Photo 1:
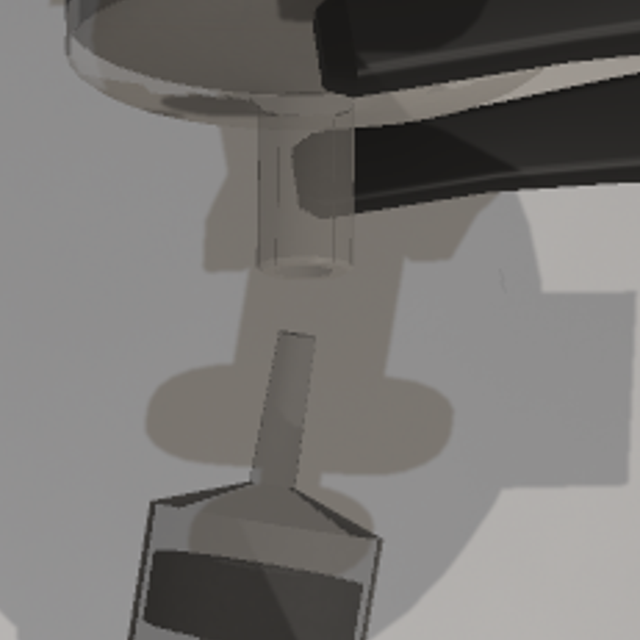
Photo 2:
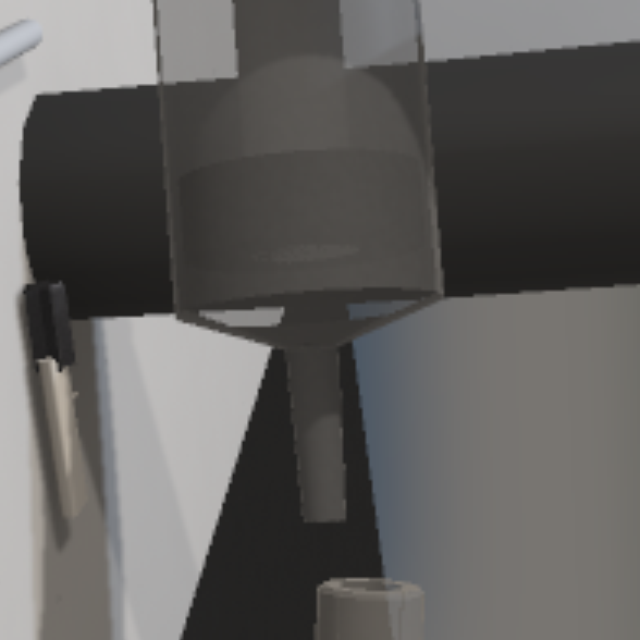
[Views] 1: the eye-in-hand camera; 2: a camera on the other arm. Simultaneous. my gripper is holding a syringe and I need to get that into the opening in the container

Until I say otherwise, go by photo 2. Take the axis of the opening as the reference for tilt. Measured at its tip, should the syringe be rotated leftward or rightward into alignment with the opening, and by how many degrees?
Leftward, 7°

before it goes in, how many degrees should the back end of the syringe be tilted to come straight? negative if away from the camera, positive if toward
+8°

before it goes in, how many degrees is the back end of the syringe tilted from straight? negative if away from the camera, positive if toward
-8°

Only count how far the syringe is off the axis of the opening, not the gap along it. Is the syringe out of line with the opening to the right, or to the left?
left

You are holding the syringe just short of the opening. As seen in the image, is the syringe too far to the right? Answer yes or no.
No
